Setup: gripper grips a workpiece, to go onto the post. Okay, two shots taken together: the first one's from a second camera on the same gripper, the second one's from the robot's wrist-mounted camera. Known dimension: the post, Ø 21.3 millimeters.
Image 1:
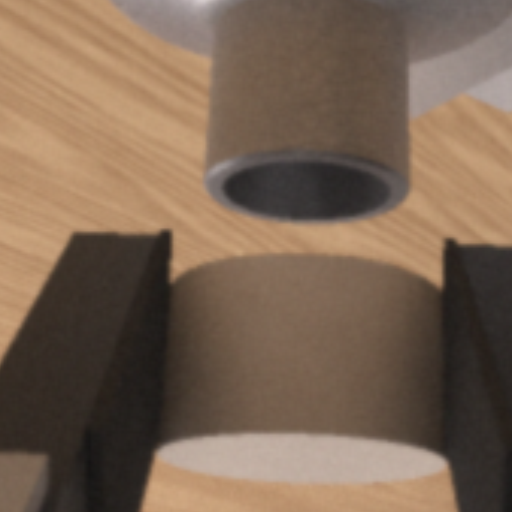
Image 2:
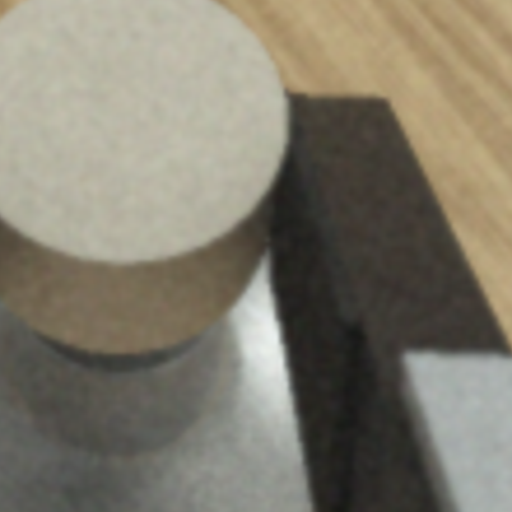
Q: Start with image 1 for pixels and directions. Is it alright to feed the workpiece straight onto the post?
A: Yes. It's lined up and straight, so guide it straight on.
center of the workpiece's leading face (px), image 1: (305, 293)
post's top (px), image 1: (306, 192)
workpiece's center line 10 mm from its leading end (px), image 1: (303, 397)
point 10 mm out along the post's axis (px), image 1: (303, 288)
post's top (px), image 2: (119, 263)
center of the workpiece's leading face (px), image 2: (118, 206)
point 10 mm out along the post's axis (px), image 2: (121, 209)
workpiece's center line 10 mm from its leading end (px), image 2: (120, 145)
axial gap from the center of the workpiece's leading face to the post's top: 10.5 mm
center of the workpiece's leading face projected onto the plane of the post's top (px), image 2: (117, 263)
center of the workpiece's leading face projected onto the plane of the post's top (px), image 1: (308, 192)
